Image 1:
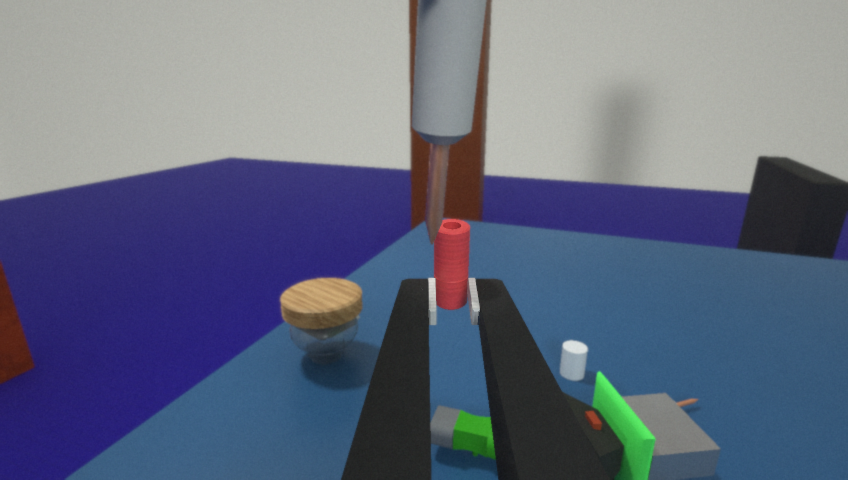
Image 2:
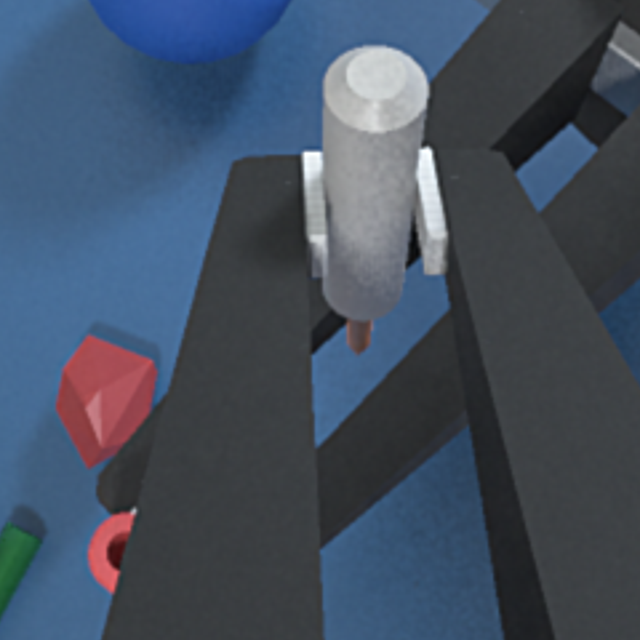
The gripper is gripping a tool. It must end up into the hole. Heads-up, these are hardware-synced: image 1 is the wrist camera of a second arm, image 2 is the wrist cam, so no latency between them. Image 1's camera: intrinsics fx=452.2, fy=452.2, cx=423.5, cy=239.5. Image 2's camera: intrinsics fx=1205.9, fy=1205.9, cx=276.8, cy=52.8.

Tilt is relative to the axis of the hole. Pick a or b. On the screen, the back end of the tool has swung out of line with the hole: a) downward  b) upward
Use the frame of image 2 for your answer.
b

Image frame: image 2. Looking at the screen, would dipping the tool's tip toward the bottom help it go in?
No

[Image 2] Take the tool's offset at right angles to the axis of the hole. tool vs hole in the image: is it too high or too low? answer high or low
high

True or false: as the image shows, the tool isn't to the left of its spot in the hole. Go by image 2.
True

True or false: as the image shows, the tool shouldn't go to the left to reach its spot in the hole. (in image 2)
False

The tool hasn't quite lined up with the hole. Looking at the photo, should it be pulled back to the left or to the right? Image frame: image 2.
It should be pulled back to the left.
